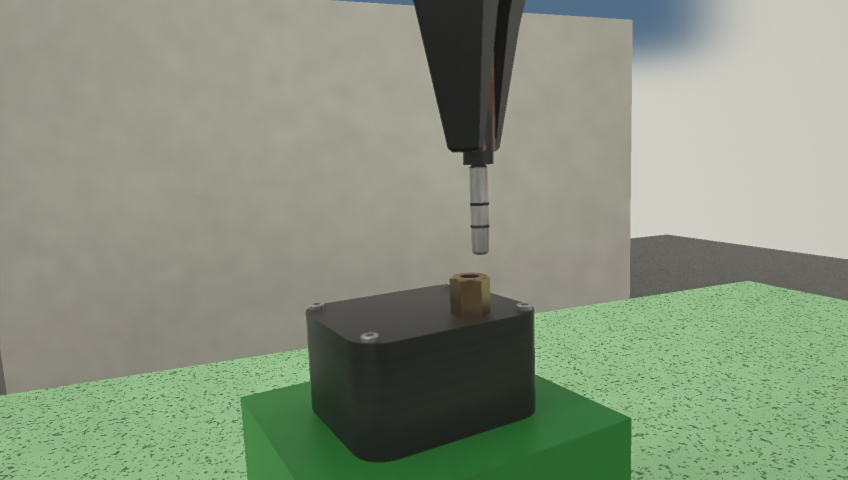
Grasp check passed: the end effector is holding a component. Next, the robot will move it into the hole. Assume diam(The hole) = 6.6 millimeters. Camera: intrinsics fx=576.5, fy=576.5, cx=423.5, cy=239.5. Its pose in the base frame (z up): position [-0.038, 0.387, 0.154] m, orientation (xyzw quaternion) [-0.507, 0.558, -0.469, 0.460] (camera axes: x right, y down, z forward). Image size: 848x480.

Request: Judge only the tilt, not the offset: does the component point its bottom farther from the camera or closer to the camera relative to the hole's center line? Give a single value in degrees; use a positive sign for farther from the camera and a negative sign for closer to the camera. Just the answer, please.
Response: 0
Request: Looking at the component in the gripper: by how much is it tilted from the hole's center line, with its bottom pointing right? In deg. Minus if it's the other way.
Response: 0
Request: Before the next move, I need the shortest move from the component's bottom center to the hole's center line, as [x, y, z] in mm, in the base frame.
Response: [1.7, 3.8, 0.0]
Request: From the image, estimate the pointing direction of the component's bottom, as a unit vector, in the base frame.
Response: [0.00, 0.00, -1.00]
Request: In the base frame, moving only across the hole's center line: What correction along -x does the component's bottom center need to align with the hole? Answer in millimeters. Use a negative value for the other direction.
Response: -2
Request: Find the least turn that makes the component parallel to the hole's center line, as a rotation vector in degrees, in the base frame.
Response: [0, 0, 0]
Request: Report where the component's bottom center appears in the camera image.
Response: (480, 253)
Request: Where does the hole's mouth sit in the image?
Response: (469, 276)
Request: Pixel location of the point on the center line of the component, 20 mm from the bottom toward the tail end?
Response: (479, 194)
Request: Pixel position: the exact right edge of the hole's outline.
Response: (479, 276)
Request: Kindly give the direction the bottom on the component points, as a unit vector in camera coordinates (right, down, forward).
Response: [0.04, 0.99, 0.14]
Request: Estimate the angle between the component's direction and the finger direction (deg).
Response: 0
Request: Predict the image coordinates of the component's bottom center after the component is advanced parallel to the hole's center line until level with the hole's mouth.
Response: (481, 276)
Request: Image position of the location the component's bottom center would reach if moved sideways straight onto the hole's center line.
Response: (468, 253)
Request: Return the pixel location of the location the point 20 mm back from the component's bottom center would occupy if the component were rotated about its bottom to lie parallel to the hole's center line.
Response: (479, 194)
